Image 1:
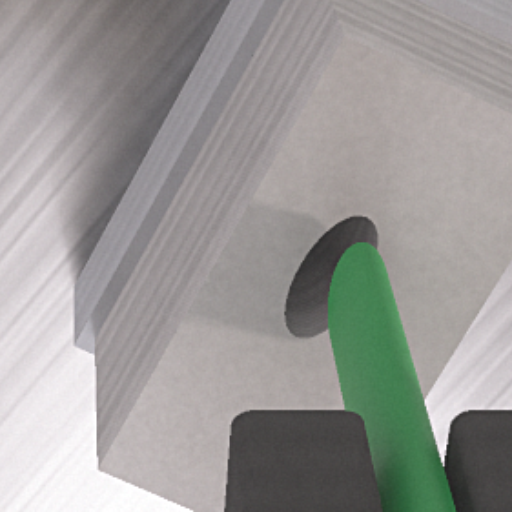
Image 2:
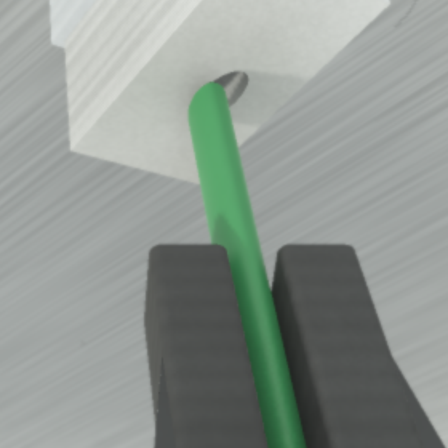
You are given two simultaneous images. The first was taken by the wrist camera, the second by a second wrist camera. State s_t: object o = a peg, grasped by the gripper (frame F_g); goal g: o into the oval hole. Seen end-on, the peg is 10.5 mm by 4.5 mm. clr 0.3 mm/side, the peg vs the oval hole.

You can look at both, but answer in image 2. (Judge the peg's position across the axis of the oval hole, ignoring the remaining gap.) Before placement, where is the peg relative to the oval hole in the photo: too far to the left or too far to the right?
It's too far to the left.
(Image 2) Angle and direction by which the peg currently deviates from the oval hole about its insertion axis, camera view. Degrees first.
26° counterclockwise
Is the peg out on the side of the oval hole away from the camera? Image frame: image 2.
No
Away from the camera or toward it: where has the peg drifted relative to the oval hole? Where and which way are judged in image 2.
Toward it
